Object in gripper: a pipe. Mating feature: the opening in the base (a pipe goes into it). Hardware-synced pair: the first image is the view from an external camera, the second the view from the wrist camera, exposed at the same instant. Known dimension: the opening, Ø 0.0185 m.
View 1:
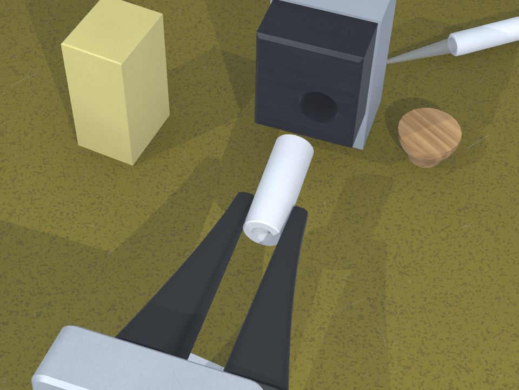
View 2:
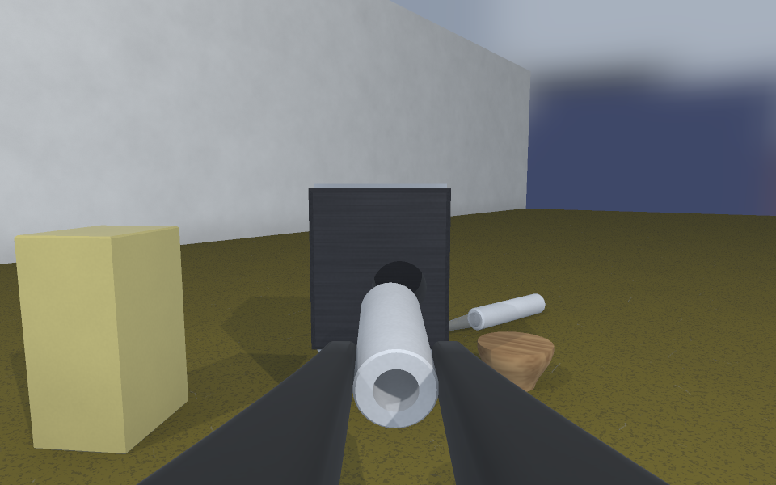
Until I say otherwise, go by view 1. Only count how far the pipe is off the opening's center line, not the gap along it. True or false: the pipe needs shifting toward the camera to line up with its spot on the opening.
True

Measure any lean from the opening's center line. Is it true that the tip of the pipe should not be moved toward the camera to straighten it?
Yes

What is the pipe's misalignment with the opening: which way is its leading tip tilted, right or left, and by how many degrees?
Left, 2 degrees

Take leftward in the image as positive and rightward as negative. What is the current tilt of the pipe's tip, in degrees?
2°

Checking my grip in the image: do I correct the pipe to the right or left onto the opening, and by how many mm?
Right, 2.8 mm
